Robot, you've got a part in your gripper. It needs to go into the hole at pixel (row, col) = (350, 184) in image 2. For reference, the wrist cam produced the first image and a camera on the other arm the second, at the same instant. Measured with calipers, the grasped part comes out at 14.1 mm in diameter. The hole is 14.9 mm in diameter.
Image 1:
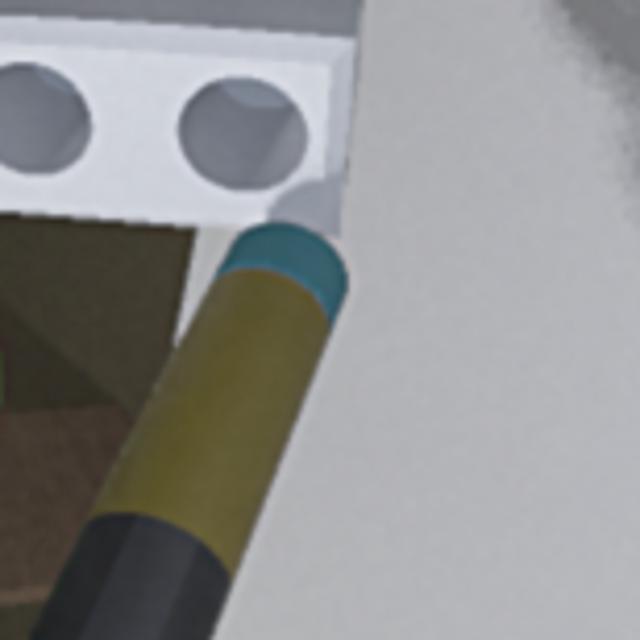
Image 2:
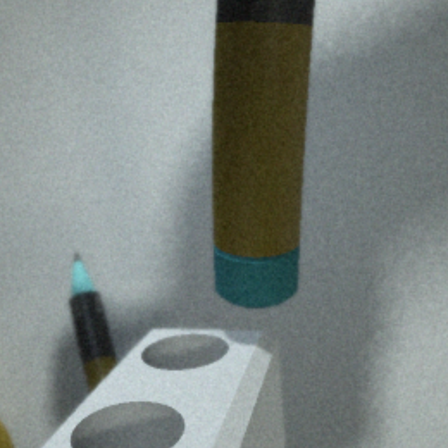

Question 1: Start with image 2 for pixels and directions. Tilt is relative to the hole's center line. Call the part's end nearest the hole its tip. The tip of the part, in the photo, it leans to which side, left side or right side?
left
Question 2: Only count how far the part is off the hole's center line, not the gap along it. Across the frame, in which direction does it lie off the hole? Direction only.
right
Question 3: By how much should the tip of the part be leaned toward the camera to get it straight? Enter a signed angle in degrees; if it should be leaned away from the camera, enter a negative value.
11°
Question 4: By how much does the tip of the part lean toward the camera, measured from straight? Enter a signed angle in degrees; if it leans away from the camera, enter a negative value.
-11°
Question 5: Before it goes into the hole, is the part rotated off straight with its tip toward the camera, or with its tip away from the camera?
It's rotated with its tip away from the camera.
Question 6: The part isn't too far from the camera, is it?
Yes, it is.
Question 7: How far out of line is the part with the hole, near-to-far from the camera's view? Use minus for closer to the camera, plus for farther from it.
+3 mm
